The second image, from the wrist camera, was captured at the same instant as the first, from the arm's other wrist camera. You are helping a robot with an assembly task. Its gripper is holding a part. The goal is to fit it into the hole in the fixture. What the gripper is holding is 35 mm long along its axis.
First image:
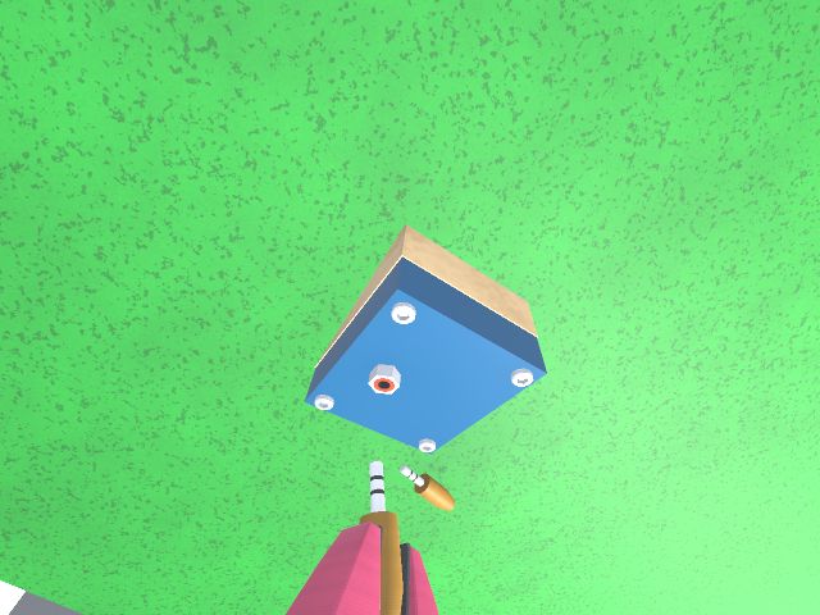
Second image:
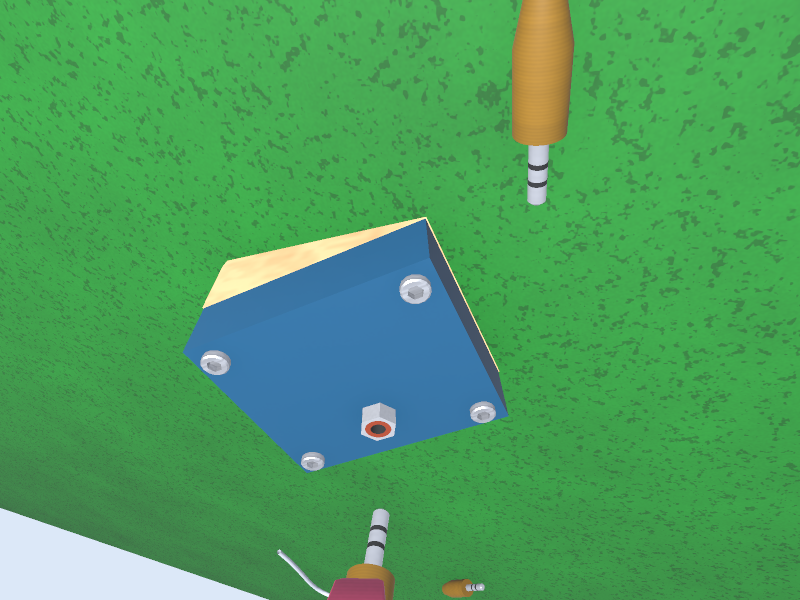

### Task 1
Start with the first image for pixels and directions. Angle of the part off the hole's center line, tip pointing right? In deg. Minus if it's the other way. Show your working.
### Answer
Tip at [376, 462]
30 mm back along its center line: [382, 601]
If it were straight, that would be at [357, 600]
The difference has a component of 24.8 px right
At about 4.78 px/mm, that's 24.8 / 4.78 = 5.2 mm
Its back end leans asin(5.2 / 30) = 10° that way, so its tip points left
Answer: -10

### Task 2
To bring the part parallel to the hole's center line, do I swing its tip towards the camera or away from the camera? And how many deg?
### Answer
1° away

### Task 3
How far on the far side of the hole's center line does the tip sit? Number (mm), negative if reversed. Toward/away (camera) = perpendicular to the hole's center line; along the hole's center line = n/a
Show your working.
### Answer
The first image: tip at [376, 462], hole at [383, 385]
The second image: tip at [381, 512], hole at [378, 429]
Let g be the gap along the axis, d the offset away from the first image's camera, and s the offset to the right in the first image
s ≈ 0.8 mm
In the first image it looks 20.5 mm out along the axis: 0.79 g + 0.62 d = 20.5
In the second image it looks 17.1 mm out along the axis: 0.8 g - 0.48 d - 0.36 s = 17.1
Solving: g = 23.6 mm, d = 3.0 mm
Answer: 3.0
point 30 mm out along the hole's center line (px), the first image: [370, 480]
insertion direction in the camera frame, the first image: [0.06, -0.64, 0.77]
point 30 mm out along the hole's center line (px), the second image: [374, 549]
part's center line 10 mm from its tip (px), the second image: [374, 557]
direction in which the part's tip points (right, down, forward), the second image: [0.11, -0.51, 0.85]
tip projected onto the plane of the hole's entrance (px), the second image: [383, 421]
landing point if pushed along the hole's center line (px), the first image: [385, 391]
